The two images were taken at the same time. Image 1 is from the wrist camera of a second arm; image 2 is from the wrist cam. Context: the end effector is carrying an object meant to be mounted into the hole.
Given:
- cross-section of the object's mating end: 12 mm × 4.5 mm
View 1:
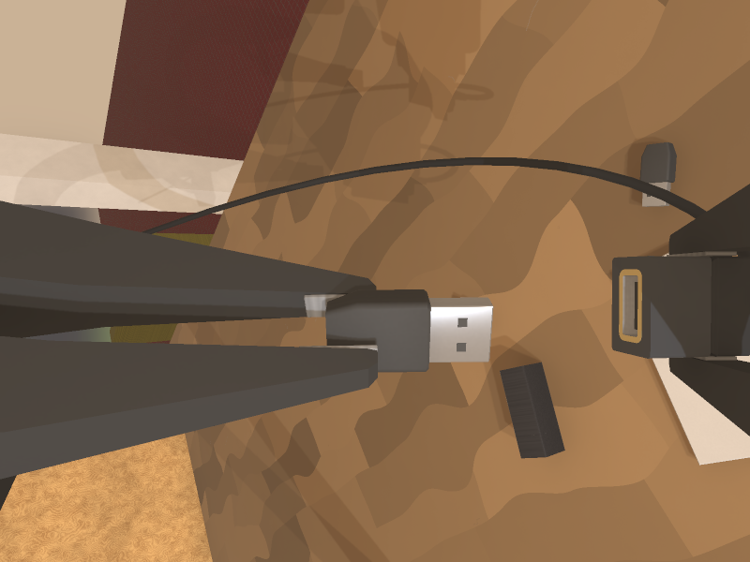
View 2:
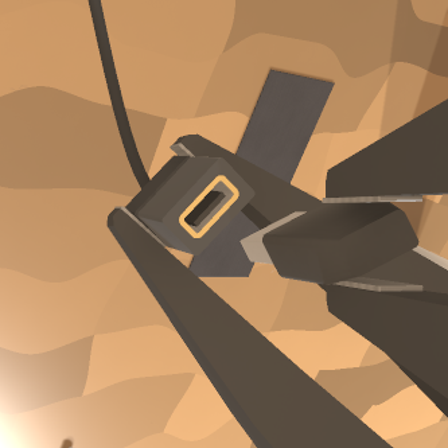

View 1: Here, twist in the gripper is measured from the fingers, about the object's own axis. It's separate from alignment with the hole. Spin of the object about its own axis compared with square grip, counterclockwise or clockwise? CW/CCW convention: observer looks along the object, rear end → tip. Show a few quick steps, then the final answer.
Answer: Across its tip, its midline runs from (487, 356) to (491, 301)
Square in the fingers, that would run from (484, 347) to (494, 309)
So it's rolled about 27° counterclockwise
Final answer: counterclockwise

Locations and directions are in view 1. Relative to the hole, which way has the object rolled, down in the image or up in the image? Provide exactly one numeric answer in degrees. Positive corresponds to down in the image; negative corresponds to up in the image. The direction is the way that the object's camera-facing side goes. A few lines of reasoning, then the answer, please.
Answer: Across its tip, its midline runs from (487, 356) to (491, 301)
Matched to the hole, that would run from (489, 360) to (489, 298)
So it's rolled about 19° down in the image
Final answer: 19

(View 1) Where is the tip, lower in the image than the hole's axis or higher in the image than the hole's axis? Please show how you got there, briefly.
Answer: Tip at (489, 329), hole at (630, 305)
Gap along the axis ≈ 29.8 mm
Pushed straight in, it lands at (628, 327)
Its miss has a component of 21.5 px down in the image
Scale that way ≈ 4.93 px/mm
Offset = 21.5 / 4.93 = 4.4 mm
Final answer: lower

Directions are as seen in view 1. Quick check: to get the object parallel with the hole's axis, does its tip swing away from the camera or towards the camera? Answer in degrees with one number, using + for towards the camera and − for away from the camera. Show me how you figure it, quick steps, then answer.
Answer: If it were straight, the object would be seen about 69° from end-on
It's seen about 78° from end-on
Its rear end leans 78 - 69 = 9° away from the camera, so its tip points towards the camera
Final answer: -9
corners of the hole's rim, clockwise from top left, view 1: (623, 275), (638, 275), (637, 337), (622, 334)
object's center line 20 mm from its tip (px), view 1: (386, 330)
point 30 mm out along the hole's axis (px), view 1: (489, 307)
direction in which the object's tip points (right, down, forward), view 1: [1.00, -0.01, 0.00]
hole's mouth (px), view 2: (208, 206)
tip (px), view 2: (273, 236)
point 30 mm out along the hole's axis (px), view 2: (291, 221)
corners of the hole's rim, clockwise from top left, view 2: (220, 179), (234, 194), (197, 234), (183, 219)
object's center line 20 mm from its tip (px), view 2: (333, 240)
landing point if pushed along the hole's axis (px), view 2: (194, 219)
